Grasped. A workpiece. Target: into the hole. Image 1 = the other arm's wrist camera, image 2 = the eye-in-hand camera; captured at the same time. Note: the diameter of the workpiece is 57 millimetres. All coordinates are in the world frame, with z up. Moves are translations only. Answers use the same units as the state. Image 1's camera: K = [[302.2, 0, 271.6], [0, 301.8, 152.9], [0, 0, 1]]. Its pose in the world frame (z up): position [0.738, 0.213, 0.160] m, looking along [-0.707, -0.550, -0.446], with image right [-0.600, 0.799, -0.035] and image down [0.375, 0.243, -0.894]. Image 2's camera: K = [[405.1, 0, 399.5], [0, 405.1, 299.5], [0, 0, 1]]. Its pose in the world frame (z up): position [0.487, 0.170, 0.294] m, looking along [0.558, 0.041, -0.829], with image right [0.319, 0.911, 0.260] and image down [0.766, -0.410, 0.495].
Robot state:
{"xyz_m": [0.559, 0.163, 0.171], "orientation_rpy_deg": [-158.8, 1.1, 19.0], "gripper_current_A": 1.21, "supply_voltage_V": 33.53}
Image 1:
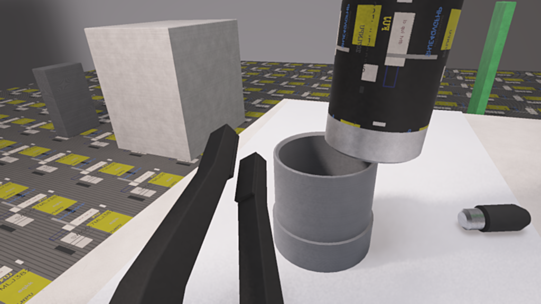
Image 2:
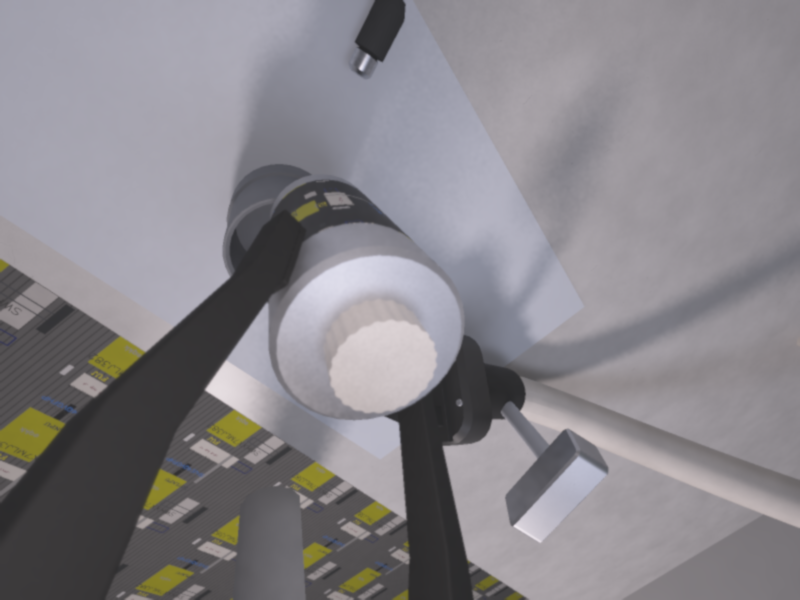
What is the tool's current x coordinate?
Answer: 0.559
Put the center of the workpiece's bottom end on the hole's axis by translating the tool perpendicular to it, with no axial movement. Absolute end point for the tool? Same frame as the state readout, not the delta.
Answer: [0.568, 0.137, 0.171]
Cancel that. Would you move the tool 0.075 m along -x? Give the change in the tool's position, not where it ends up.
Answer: [-0.075, 0.000, 0.000]
